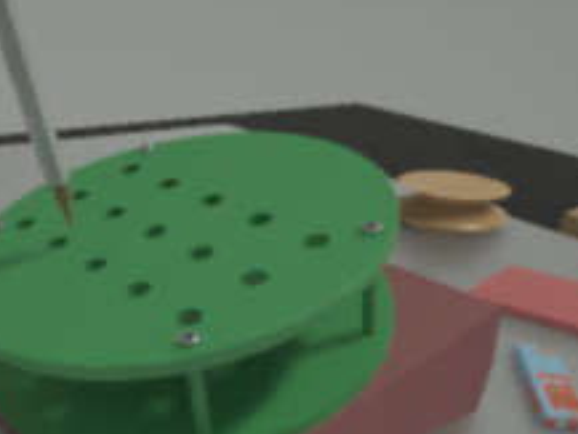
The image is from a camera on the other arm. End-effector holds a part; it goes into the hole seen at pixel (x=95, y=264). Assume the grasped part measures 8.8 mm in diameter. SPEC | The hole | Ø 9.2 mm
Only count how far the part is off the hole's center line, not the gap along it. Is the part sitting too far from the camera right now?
Yes

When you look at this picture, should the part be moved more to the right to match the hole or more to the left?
right

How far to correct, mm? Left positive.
-4.6 mm

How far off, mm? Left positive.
4.6 mm

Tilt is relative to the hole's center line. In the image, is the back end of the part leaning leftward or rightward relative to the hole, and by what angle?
Leftward, 2°
